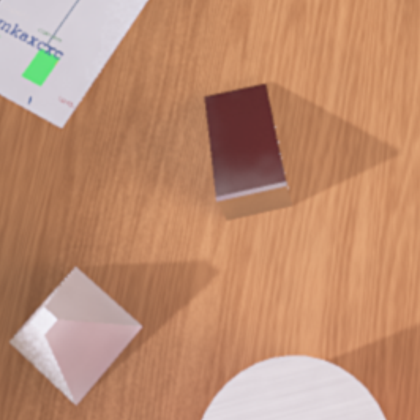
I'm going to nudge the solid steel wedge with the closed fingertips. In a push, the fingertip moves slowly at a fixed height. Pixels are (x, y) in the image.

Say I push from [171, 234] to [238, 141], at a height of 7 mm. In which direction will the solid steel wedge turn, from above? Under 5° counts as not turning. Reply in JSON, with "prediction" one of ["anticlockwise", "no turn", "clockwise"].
{"prediction": "clockwise"}

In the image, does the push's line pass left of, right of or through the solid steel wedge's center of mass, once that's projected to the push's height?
Left of it
